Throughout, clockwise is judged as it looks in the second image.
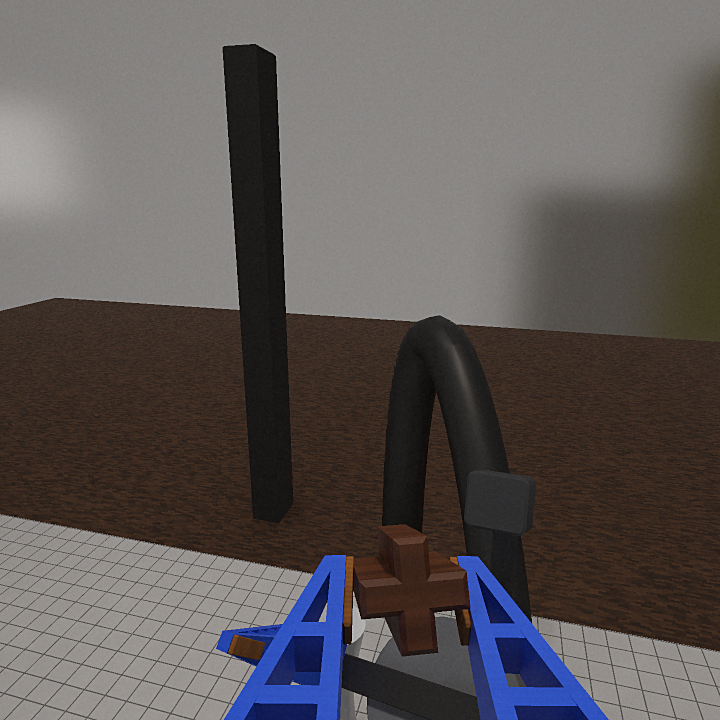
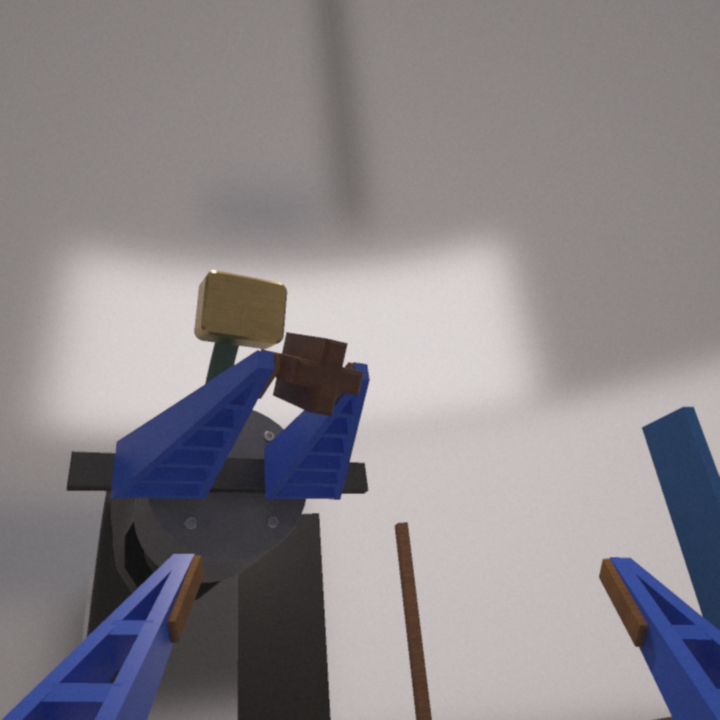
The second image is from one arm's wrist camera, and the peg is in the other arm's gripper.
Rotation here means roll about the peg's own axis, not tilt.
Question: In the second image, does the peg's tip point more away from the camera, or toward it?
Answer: toward
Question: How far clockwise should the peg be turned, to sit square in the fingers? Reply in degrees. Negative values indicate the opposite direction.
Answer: -4.7
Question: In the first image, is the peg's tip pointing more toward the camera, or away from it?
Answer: away
